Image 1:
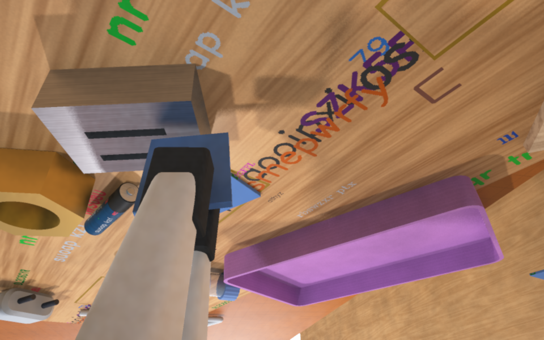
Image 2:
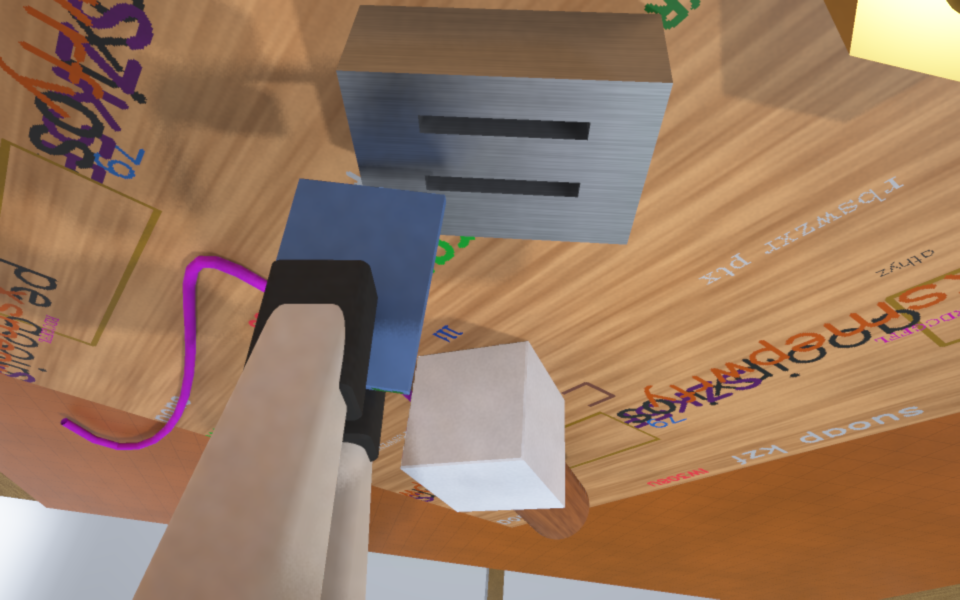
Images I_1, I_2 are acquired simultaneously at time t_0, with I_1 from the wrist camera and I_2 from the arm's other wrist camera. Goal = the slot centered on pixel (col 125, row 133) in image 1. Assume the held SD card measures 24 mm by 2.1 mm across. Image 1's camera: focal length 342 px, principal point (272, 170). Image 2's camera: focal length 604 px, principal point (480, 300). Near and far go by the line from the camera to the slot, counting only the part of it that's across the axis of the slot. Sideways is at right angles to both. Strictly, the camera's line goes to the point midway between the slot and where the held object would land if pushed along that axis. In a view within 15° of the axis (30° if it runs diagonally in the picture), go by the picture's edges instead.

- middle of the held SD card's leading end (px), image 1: (190, 138)
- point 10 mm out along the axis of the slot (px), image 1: (119, 158)
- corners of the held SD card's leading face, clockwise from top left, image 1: (151, 139), (228, 131), (228, 137), (153, 144)
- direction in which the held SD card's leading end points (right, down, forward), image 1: [-0.13, -0.62, 0.77]
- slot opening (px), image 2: (501, 186)
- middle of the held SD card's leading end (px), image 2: (373, 189)
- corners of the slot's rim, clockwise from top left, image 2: (424, 175), (580, 182), (578, 197), (426, 190)
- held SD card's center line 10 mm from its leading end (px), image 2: (359, 244)
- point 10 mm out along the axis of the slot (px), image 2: (498, 232)
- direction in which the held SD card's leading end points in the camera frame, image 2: [0.15, -0.93, 0.33]
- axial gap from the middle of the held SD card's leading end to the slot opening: 2.7 mm
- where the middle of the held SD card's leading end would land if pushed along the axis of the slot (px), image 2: (375, 177)
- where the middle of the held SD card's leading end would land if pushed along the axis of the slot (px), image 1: (191, 131)
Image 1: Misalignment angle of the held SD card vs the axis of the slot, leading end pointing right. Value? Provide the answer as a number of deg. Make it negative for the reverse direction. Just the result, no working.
2
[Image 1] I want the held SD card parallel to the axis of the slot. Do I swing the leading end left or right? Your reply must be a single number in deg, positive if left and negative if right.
2
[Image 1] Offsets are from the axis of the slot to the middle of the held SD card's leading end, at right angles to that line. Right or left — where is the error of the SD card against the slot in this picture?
Right
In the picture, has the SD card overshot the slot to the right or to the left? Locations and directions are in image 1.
It has overshot to the right.
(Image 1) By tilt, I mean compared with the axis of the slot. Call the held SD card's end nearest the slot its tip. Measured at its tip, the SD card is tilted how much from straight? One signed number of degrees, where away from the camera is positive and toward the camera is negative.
+16°
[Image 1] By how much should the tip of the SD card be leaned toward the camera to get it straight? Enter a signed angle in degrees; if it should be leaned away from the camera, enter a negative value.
16°
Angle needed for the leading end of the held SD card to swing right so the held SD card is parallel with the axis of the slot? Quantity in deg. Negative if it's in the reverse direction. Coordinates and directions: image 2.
-1
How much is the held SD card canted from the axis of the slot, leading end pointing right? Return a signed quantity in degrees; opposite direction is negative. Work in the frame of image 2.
1
